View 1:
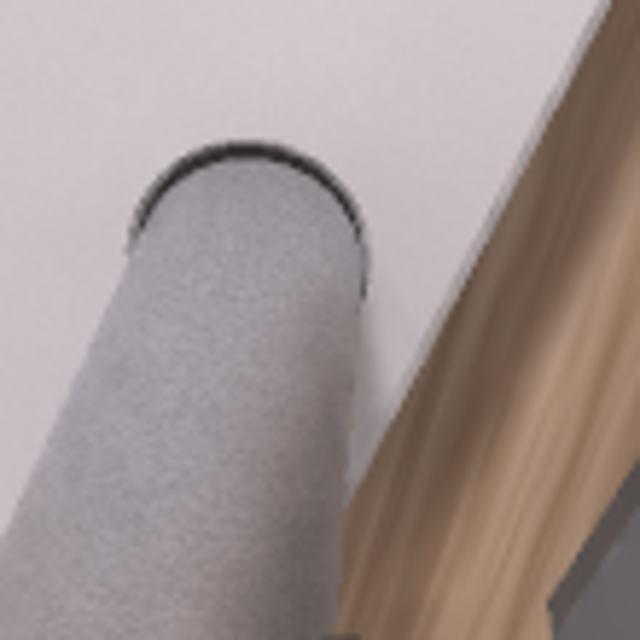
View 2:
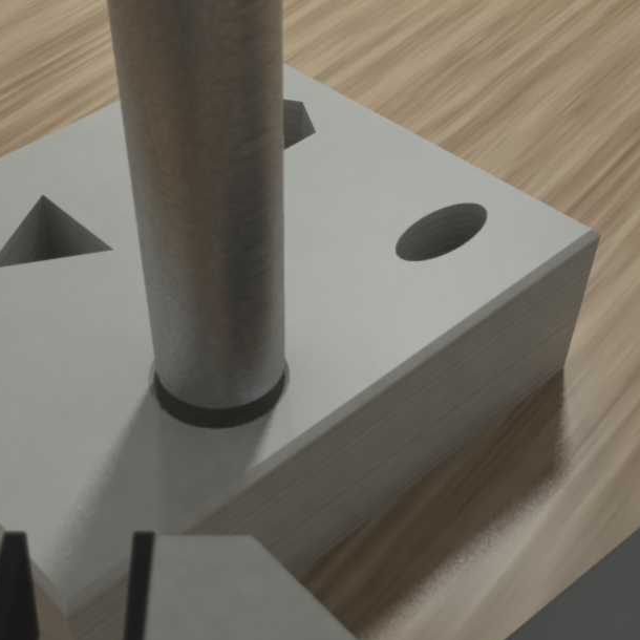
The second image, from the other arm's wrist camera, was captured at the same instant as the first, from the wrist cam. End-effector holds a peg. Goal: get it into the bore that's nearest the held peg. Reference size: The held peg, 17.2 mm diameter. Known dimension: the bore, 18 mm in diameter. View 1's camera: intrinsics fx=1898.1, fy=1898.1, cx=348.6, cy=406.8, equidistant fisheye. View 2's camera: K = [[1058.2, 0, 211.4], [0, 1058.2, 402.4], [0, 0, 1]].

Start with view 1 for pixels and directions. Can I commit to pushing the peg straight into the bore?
Yes. It's lined up and straight, so guide it straight in.
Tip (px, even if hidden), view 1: (250, 264)
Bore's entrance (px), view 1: (248, 258)
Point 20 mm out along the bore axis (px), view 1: (226, 346)
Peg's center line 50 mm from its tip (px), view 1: (176, 551)
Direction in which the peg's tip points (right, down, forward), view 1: [0.03, -0.37, 0.93]
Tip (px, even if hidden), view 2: (220, 365)
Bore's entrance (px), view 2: (218, 375)
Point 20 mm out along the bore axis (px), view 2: (211, 261)
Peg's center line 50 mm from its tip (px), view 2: (195, 12)
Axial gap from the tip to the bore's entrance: 1.9 mm
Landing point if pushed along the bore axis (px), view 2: (221, 375)
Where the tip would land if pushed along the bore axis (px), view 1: (252, 257)

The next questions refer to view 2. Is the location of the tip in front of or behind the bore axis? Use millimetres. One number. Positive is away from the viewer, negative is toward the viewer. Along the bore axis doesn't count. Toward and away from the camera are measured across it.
0.0
